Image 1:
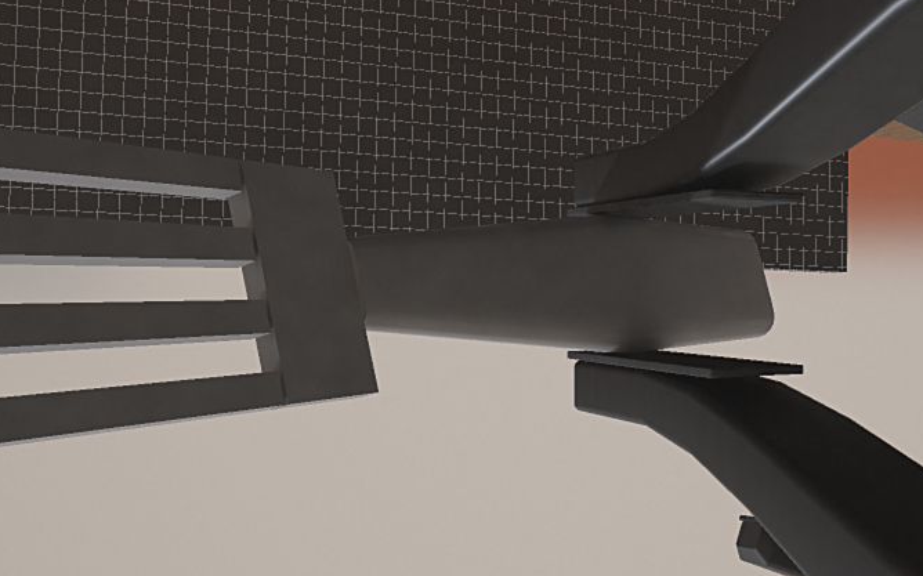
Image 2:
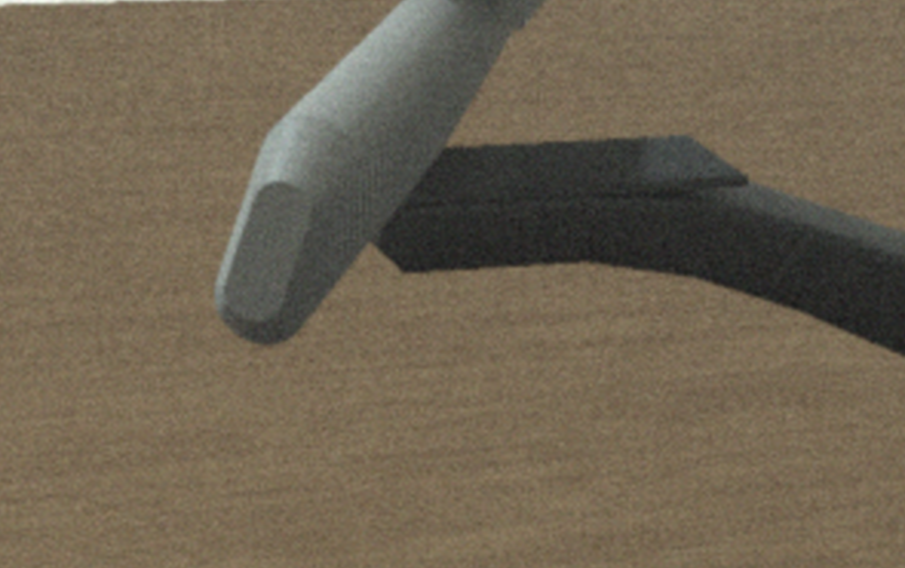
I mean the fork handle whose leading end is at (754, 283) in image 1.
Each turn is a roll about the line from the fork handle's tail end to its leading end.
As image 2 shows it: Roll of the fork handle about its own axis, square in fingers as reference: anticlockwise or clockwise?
clockwise

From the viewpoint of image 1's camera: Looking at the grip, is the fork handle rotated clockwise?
no

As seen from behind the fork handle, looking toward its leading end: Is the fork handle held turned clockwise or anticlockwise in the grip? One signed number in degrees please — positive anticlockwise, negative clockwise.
15.1

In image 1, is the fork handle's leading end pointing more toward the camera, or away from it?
away
